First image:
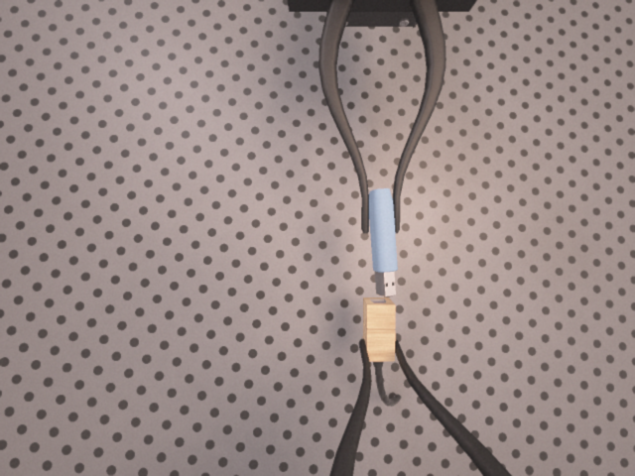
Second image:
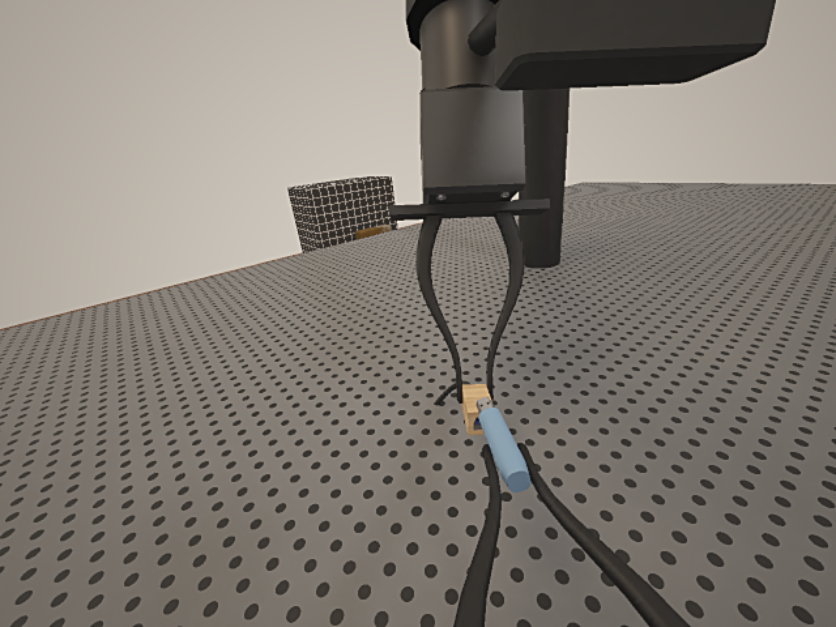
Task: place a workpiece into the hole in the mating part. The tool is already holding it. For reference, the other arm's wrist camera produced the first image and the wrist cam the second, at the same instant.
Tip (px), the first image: [386, 294]
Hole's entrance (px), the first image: [378, 300]
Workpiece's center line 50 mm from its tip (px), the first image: [379, 193]
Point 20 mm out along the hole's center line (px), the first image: [378, 265]
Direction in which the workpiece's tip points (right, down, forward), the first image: [0.07, 1.00, 0.01]
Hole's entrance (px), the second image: [481, 423]
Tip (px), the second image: [483, 403]
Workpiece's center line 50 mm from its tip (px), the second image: [517, 478]
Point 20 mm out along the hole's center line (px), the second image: [488, 448]
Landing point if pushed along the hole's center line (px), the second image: [481, 395]
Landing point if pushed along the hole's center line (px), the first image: [386, 310]
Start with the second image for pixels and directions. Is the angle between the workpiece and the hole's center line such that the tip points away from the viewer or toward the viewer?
Toward
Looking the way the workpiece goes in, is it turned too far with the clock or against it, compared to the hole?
Against it
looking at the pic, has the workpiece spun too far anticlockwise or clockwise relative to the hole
anticlockwise
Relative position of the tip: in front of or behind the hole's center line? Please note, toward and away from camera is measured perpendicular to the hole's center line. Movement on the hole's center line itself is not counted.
In front
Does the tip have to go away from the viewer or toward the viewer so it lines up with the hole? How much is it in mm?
Away, 16.7 mm
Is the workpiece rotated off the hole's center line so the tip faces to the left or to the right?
Left
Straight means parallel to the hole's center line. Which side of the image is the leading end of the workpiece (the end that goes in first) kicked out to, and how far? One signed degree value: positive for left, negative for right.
3.8°
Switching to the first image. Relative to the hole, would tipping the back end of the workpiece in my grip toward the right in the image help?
Yes
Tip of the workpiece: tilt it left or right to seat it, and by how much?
Left by 4.4°
